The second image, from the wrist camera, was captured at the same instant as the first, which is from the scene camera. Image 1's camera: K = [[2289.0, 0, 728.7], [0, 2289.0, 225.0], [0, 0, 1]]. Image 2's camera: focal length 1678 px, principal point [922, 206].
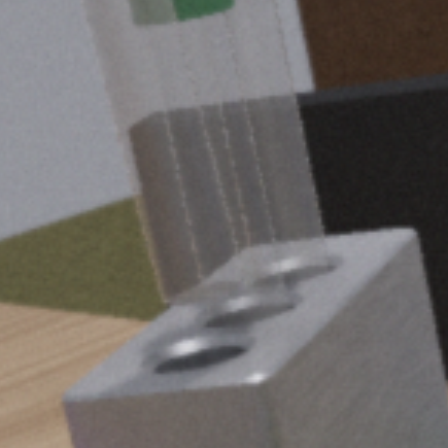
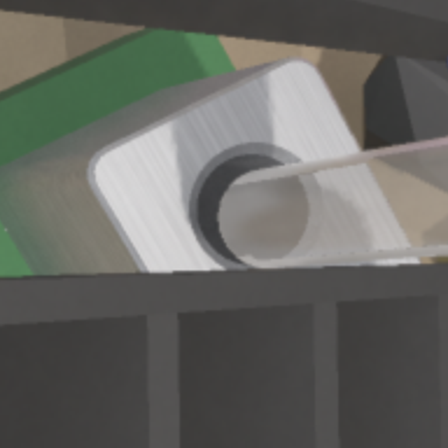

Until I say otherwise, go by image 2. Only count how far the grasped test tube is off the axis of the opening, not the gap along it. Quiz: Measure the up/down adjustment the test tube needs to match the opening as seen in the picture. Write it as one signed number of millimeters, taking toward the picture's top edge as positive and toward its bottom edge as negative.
+1.3 mm
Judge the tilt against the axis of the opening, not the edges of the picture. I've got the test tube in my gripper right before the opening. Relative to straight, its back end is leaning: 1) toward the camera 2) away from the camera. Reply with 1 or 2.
2
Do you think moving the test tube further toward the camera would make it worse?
Yes
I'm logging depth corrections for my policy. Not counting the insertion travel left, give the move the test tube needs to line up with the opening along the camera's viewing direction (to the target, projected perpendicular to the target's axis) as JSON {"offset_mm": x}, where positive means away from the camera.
{"offset_mm": 2.8}
